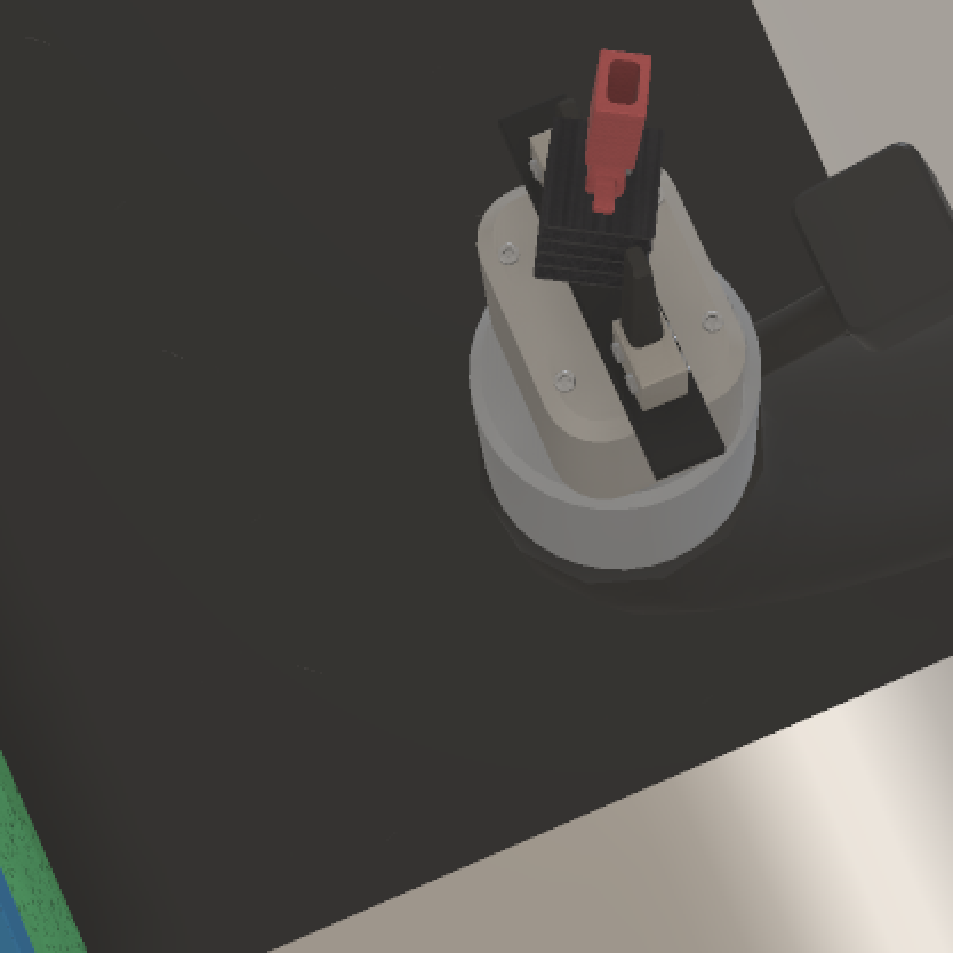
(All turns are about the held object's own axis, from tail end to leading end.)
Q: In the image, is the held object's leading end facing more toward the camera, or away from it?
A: Toward

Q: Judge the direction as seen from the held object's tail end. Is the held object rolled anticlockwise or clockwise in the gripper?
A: Anticlockwise

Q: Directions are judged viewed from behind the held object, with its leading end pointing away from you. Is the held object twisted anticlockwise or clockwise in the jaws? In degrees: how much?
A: Anticlockwise, 28°

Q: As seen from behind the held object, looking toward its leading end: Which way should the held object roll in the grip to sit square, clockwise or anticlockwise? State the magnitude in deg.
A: Clockwise, 28°

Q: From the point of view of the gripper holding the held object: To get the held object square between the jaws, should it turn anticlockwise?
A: No
